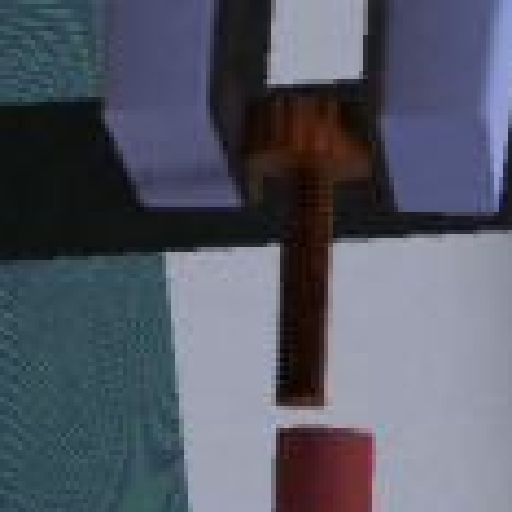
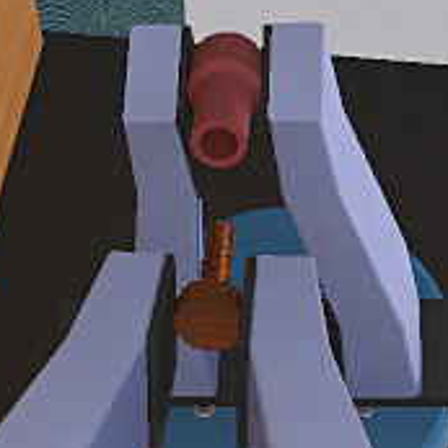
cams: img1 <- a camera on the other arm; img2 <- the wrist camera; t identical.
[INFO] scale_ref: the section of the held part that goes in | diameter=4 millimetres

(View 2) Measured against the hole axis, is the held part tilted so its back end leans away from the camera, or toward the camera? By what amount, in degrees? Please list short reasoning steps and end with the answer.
If it were straight, the held part would be seen about 35° from end-on
It's seen about 35° from end-on
Its back end leans 35 - 35 = 0°
=> 0°
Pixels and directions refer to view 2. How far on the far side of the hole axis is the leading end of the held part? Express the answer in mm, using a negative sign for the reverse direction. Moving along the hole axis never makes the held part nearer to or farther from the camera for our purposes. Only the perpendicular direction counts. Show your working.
View 2: leading end at [219, 231], hole at [218, 143]
View 1: leading end at [300, 405], hole at [325, 433]
Let g be the gap along the axis, d the offset away from view 2's camera, and s the offset to the right in view 2
s ≈ 1.5 mm
In view 2 it looks 12.4 mm out along the axis: 0.53 g + 0.85 d - 0.01 s = 12.4
In view 1 it looks 1.9 mm out along the axis: 0.99 g + 0.12 d + 0.03 s = 1.9
Solving: g = 0.1 mm, d = 14.5 mm
=> 14.5
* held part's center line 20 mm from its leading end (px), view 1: [310, 130]
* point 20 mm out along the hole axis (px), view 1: [335, 178]
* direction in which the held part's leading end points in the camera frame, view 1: [-0.03, 1.00, -0.05]
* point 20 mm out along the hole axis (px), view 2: [209, 227]
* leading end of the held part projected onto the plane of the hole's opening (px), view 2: [219, 231]
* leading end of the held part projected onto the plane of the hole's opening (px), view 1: [300, 406]
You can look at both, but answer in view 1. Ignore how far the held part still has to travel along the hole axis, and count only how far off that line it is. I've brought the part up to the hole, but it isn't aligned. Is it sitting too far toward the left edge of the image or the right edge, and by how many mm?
The left edge, 2.0 mm
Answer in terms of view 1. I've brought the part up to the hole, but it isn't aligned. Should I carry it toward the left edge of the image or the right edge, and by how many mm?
The right edge, 2.0 mm
